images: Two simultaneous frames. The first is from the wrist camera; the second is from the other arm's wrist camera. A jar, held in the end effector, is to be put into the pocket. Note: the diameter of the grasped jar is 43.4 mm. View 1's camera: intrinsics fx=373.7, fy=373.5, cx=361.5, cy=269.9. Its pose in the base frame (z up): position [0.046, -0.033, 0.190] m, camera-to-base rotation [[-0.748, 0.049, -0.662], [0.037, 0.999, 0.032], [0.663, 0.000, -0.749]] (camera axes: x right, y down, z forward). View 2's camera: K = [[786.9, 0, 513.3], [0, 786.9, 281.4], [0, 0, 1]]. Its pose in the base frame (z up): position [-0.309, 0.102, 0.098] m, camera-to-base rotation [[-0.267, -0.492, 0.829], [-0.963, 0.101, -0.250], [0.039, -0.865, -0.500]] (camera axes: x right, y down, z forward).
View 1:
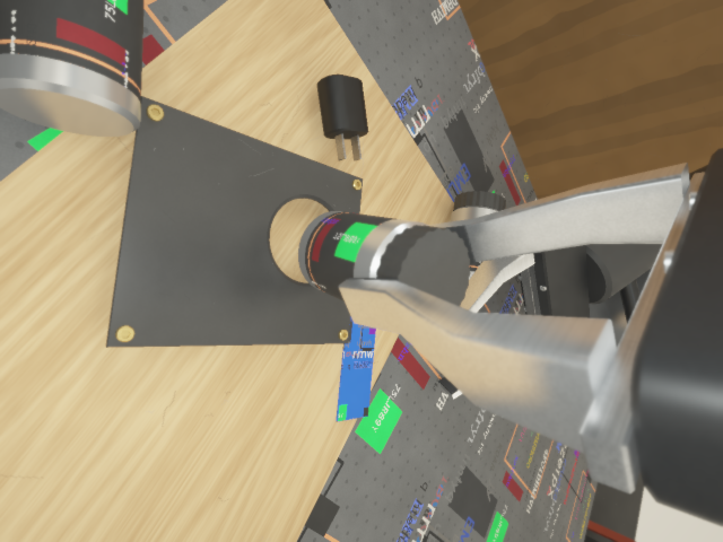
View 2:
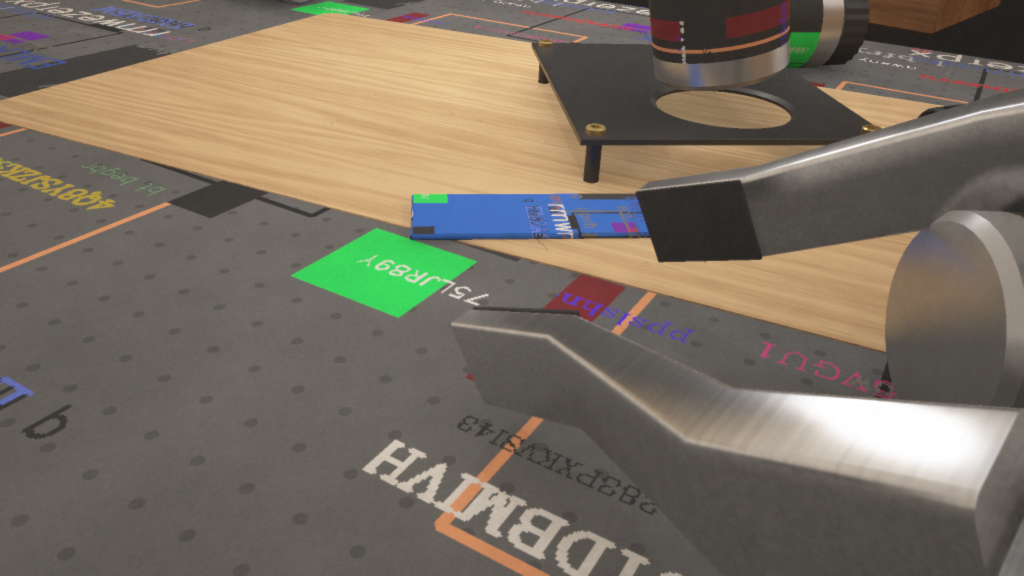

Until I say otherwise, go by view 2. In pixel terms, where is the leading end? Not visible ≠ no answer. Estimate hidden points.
(720, 72)

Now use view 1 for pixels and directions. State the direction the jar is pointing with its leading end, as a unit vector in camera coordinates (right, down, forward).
[-0.60, -0.20, 0.78]

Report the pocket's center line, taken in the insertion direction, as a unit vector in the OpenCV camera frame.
[-0.66, 0.00, 0.75]

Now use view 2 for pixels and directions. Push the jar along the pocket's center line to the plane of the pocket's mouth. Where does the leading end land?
(714, 110)

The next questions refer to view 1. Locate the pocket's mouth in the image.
(309, 240)

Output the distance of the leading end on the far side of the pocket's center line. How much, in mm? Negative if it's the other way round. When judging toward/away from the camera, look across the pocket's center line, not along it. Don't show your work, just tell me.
5

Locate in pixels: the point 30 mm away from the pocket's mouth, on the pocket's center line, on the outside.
(343, 236)

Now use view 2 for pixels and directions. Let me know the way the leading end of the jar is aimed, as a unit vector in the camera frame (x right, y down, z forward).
[0.17, 0.86, 0.48]

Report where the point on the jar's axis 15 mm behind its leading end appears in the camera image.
(718, 26)

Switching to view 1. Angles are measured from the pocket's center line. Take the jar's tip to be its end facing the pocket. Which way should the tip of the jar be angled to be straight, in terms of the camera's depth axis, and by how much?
Toward the camera, 5.1°

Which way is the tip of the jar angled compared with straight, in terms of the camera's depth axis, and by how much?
Away from the camera, 5.1°

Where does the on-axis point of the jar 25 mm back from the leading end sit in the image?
(360, 259)

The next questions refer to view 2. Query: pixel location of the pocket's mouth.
(723, 104)

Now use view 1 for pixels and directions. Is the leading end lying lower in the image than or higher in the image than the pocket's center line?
Lower

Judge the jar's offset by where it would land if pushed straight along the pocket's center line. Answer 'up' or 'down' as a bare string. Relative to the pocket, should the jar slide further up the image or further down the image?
up

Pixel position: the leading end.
(332, 251)

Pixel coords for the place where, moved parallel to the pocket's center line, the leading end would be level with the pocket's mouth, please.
(318, 252)

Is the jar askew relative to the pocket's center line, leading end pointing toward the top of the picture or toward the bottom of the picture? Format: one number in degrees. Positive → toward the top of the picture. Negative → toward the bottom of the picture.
10.9

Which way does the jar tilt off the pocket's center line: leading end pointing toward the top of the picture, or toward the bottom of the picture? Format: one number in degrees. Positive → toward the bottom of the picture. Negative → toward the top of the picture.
-10.9

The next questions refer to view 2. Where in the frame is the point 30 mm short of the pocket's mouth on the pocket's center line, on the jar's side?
(738, 15)

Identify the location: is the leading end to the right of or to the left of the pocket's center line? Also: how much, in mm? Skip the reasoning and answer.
3 mm left

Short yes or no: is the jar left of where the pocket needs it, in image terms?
Yes
